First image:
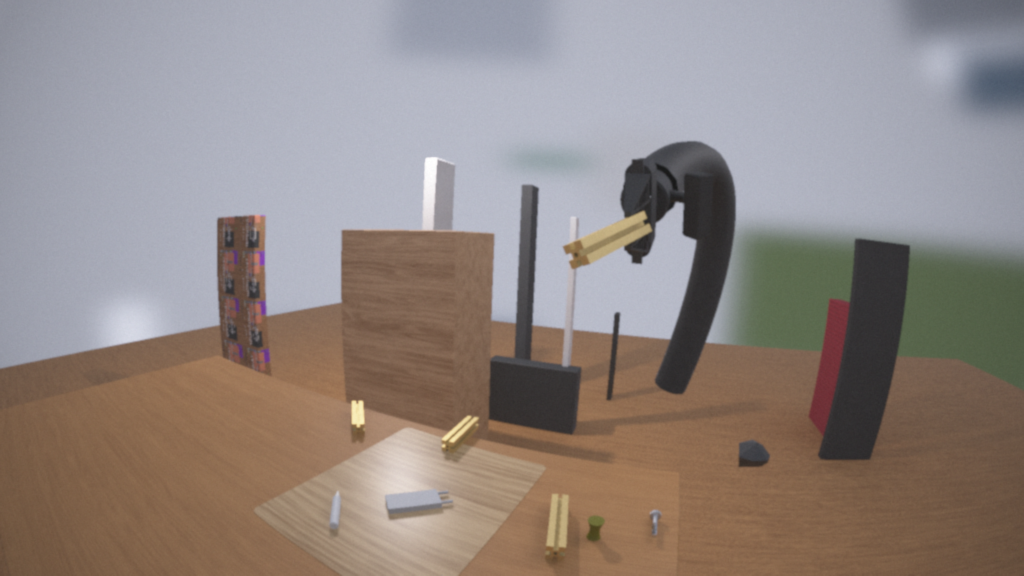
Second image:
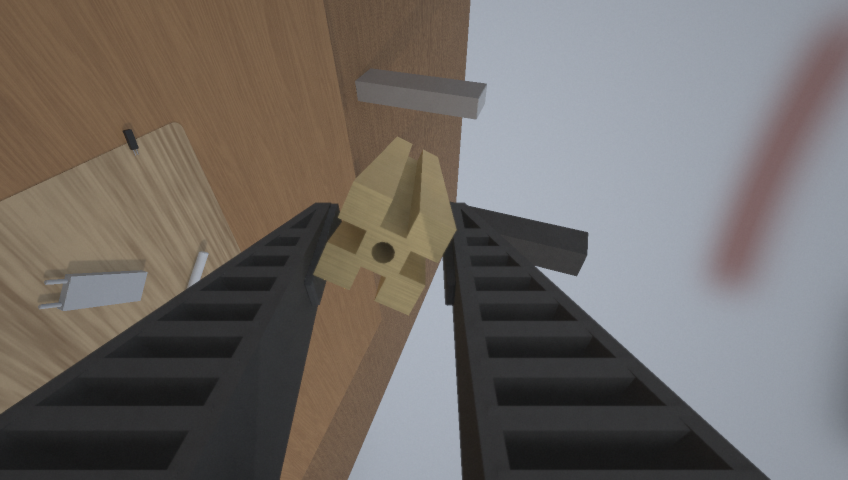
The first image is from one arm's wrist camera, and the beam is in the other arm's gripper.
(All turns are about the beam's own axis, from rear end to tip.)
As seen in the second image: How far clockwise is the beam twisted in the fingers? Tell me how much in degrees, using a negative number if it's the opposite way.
26.4
